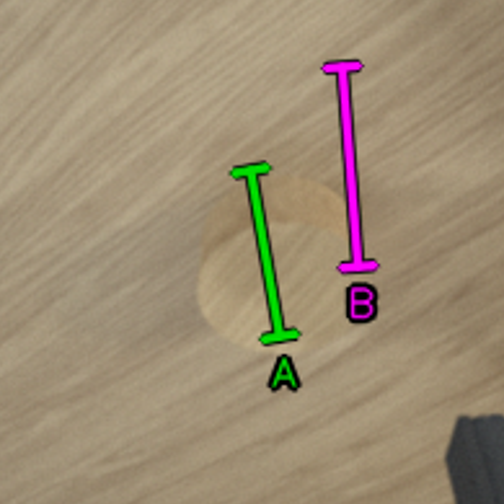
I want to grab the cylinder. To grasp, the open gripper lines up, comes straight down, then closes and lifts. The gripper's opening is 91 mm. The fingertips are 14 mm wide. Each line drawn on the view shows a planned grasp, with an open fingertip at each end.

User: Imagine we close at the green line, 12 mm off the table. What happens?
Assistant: It's held firmly, and lifts cleanly.
